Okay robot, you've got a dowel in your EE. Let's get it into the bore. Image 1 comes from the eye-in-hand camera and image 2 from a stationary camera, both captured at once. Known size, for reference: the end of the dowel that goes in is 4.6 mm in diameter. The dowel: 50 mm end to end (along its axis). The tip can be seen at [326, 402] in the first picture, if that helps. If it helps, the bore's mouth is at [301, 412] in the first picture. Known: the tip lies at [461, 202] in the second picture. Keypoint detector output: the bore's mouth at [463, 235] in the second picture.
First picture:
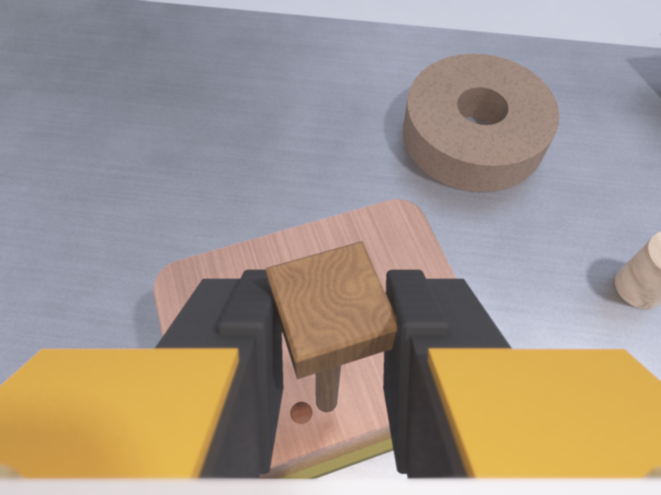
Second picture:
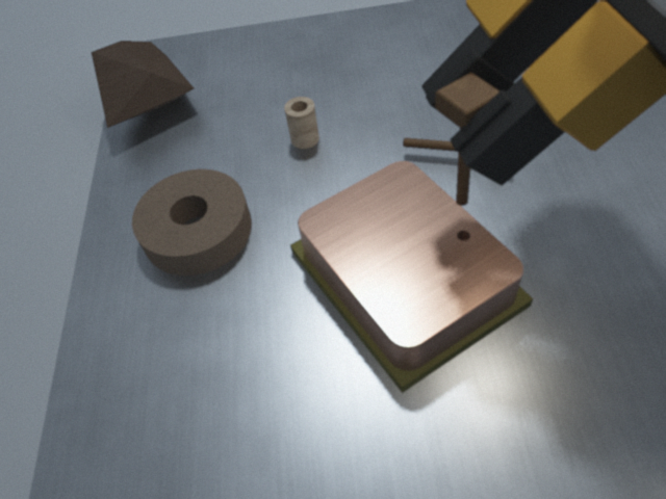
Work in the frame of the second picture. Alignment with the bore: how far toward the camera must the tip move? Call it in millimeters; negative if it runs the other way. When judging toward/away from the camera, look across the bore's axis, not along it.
+5.6
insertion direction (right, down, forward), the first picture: [0.00, 0.49, 0.87]
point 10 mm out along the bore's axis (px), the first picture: [298, 401]
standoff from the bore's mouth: 12.4 mm
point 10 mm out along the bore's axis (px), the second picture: [465, 218]
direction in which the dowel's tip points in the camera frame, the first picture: [-0.02, 0.52, 0.85]
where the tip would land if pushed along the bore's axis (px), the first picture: [327, 415]
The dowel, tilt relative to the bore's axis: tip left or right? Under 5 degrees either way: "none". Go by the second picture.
none
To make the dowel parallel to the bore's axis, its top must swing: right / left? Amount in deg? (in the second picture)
right, 2.1 degrees
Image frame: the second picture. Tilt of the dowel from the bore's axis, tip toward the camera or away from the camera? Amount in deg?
toward, 0.4 degrees
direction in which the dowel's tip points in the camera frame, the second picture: [0.13, 0.61, 0.78]
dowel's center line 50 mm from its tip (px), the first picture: [331, 297]
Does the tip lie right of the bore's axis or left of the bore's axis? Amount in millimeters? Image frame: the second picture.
left, 2.1 mm
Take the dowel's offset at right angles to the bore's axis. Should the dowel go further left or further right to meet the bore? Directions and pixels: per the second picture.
right
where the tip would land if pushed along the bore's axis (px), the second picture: [459, 223]
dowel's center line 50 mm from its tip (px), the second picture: [468, 92]
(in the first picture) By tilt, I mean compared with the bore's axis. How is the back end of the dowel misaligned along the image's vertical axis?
Tilted up
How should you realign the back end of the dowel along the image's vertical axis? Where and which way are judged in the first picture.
Tilt it down
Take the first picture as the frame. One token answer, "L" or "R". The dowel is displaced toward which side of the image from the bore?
R
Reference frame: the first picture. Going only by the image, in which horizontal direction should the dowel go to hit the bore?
Leftward
